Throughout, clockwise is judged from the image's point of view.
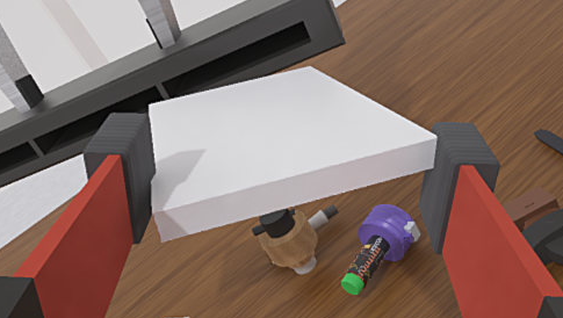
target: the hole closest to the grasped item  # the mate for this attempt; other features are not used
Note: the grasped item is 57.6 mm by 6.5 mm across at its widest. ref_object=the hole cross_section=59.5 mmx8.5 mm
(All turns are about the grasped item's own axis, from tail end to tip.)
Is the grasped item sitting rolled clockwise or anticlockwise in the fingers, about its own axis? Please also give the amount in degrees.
12° anticlockwise

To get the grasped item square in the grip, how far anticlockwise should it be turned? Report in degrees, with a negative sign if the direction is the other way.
-12
